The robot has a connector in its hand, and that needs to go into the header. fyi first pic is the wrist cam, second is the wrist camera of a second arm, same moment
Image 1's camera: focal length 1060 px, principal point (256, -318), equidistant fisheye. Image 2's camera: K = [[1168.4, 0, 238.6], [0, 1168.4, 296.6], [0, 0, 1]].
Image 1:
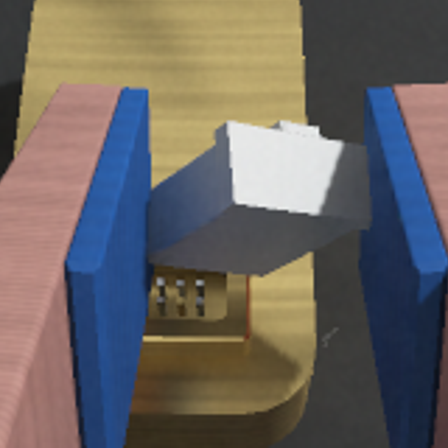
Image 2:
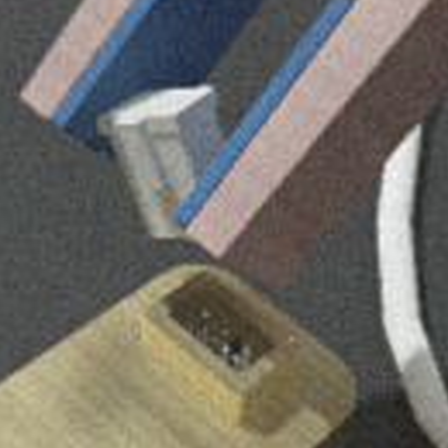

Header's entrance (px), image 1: (159, 286)
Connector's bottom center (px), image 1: (201, 238)
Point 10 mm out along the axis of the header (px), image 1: (151, 255)
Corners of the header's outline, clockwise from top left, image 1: (94, 252), (227, 255), (227, 319), (90, 317)
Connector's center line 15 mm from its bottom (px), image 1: (298, 180)
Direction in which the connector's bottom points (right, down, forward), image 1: [-0.55, 0.66, 0.51]
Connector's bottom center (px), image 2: (201, 226)
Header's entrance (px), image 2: (221, 328)
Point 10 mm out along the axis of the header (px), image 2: (226, 277)
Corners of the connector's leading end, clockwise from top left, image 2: (149, 237), (184, 212), (255, 215), (220, 243)
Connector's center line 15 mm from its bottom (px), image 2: (156, 115)
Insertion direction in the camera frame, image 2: [-0.08, 0.65, 0.76]
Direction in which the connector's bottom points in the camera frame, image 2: [0.33, 0.84, 0.42]
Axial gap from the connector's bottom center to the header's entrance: 15 mm
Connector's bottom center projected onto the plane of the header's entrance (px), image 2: (194, 306)
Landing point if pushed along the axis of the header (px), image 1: (208, 287)
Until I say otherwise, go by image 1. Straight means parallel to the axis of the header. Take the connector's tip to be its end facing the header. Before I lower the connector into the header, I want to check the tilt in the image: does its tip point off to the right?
No
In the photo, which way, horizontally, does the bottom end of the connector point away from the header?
Left
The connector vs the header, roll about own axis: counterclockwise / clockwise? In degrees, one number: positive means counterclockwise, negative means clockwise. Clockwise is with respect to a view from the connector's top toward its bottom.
+5
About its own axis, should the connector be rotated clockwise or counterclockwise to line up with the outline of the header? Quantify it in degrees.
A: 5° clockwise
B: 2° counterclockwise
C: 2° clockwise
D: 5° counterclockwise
A
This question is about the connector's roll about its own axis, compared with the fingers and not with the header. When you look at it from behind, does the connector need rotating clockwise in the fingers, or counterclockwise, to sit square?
clockwise
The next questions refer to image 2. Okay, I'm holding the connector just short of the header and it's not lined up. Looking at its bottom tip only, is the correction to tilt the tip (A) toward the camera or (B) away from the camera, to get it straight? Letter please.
B
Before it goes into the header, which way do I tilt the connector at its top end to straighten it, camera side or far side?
Camera side
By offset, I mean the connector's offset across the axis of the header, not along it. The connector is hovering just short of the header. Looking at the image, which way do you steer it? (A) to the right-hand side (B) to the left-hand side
A
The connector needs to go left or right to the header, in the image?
Right
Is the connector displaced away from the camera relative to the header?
Yes
